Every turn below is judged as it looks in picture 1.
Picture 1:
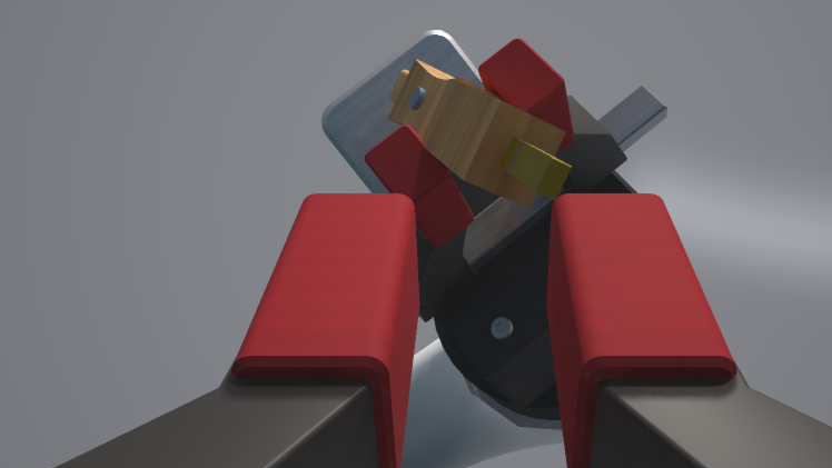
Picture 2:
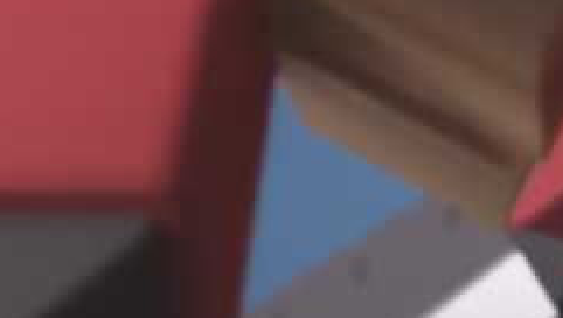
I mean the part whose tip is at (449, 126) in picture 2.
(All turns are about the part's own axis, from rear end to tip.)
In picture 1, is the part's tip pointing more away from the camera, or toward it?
Toward
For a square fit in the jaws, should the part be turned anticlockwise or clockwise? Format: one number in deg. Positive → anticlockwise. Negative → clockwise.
-28.2
